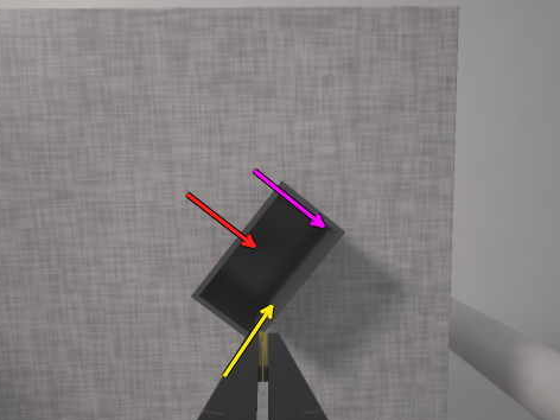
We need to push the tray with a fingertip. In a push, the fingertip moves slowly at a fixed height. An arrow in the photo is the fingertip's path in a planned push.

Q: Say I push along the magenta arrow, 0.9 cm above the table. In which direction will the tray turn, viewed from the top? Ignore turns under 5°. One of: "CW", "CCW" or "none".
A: CW
